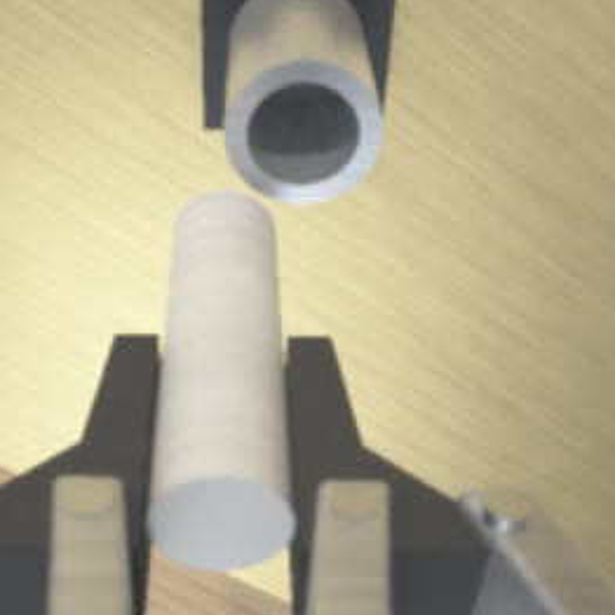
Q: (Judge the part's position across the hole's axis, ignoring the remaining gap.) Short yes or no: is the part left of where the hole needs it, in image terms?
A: Yes
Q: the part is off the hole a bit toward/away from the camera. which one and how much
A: away, 15 mm
